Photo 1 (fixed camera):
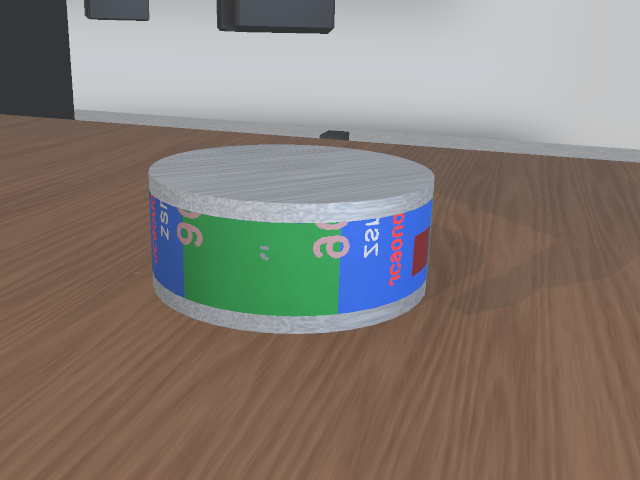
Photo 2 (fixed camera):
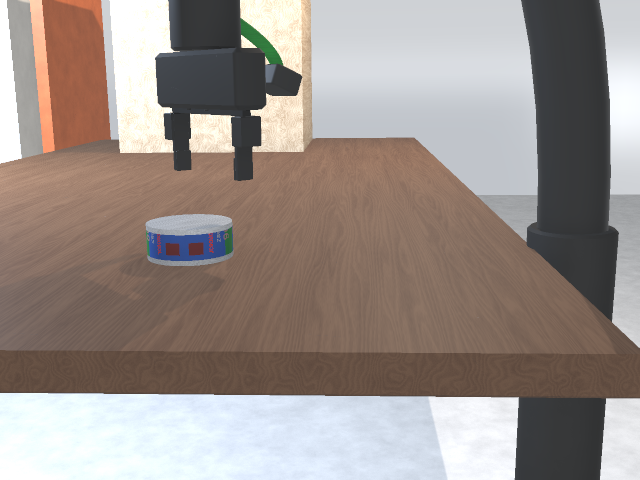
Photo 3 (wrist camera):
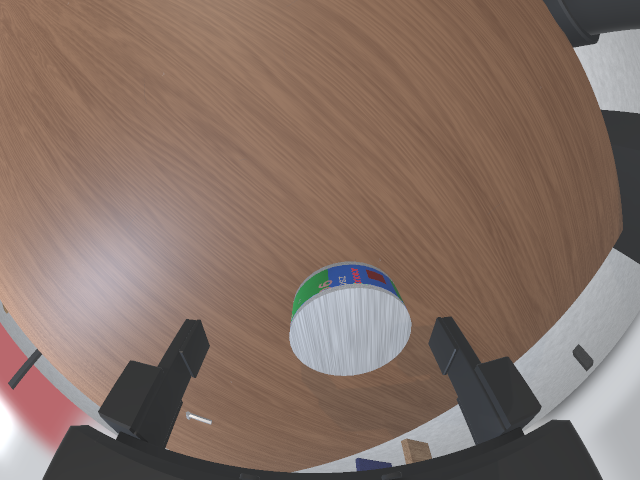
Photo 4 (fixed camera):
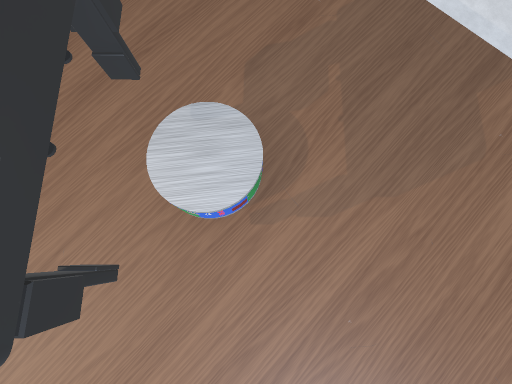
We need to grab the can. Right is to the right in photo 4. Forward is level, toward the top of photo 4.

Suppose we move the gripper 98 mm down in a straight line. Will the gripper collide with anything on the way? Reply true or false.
true
